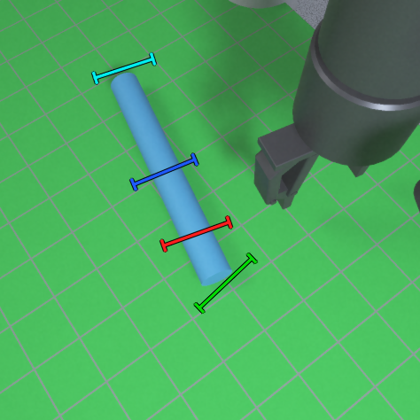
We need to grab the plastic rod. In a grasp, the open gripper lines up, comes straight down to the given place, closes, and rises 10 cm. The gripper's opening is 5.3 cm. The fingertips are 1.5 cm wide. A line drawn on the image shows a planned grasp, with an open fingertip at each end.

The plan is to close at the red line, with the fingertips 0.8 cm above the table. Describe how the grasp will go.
It's held firmly, and lifts cleanly.
